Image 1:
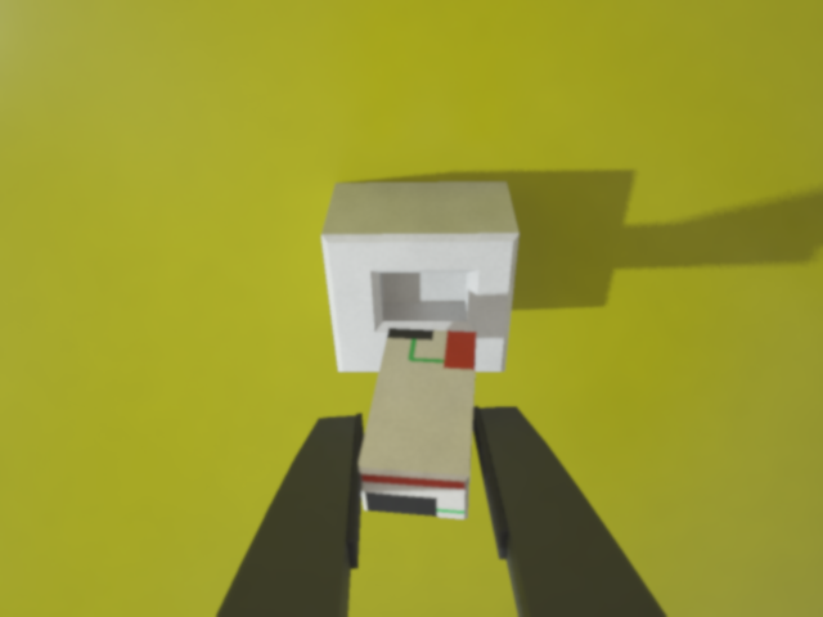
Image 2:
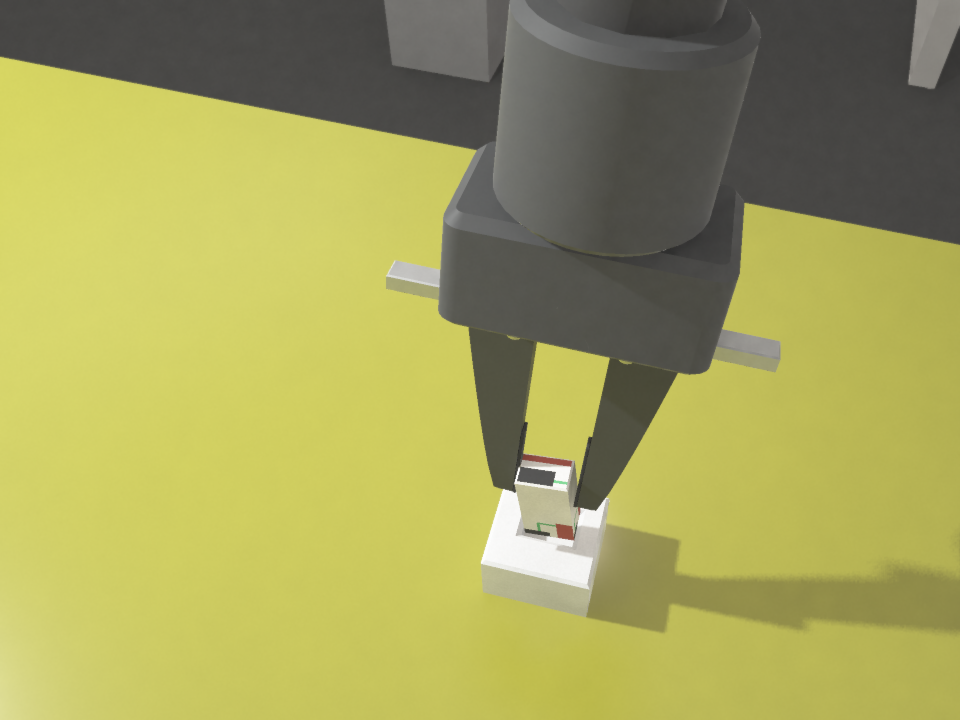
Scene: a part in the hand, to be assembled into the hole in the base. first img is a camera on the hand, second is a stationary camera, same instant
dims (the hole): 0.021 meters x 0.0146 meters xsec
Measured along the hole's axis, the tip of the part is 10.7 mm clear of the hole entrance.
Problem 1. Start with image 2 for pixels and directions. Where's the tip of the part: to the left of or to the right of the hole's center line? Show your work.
Tip at [553, 522], hole at [550, 523]
Gap along the axis ≈ 10.7 mm
Pushed straight in, it lands at [552, 535]
Its miss has a component of 2.4 px to the right
Scale that way ≈ 2.49 px/mm
Offset = 2.4 / 2.49 = 1.0 mm
=> Right

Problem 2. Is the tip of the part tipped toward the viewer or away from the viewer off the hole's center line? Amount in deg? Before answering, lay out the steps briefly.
Tip at [553, 522]
30 mm back along its center line: [546, 483]
If it were straight, that would be at [555, 482]
The difference has a component of 1.1 px toward the viewer
At about 2.34 px/mm, that's 1.1 / 2.34 = 0.5 mm
Its back end leans asin(0.5 / 30) = 1° that way, so its tip points away from the viewer
=> Away, 1 degree

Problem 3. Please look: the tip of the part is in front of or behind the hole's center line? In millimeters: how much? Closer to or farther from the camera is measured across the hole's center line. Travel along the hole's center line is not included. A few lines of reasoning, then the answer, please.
Image 2: tip at [553, 522], hole at [550, 523]
Image 1: tip at [433, 349], hole at [424, 302]
Let g be the gap along the axis, d the offset away from image 2's camera, and s the offset to the right in image 2
s ≈ 1.0 mm
In image 2 it looks 0.2 mm out along the axis: 0.48 g + 0.88 d = 0.2
In image 1 it looks 10.7 mm out along the axis: 0.6 g - 0.79 d - 0.15 s = 10.7
Solving: g = 10.7 mm, d = -5.6 mm
=> In front, 5.6 mm

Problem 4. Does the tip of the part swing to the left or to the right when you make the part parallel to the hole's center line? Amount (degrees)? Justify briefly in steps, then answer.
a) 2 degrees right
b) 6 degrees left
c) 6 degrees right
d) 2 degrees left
Tip at [553, 522]
30 mm back along its center line: [546, 483]
If it were straight, that would be at [555, 482]
The difference has a component of 8.4 px to the left
At about 2.72 px/mm, that's 8.4 / 2.72 = 3.1 mm
Its back end leans asin(3.1 / 30) = 6° that way, so its tip points to the right
=> b
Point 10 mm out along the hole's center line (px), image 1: [424, 329]
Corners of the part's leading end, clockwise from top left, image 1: [392, 328], [473, 332], [472, 369], [395, 365]
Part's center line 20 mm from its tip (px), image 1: [424, 416]
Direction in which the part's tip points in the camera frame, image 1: [0.12, -0.63, 0.77]
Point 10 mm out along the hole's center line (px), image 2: [551, 510]
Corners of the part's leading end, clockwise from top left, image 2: [533, 506], [578, 513], [572, 539], [527, 532]
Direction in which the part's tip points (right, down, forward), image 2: [0.14, 0.62, 0.77]
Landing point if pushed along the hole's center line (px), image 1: [432, 320]

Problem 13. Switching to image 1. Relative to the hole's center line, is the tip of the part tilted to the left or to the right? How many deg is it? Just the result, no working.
Right, 6 degrees
